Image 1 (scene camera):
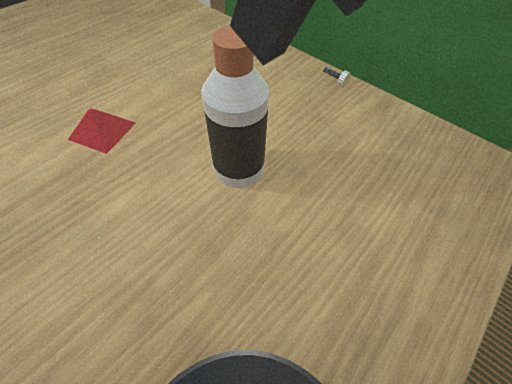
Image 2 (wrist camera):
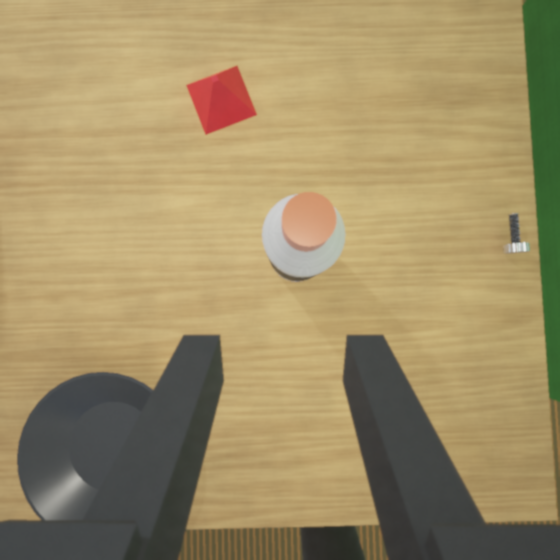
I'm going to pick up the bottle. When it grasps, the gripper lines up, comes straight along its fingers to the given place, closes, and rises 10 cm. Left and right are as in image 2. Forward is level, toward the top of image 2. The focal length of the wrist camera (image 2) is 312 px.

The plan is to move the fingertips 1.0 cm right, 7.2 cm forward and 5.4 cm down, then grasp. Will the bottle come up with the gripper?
Yes
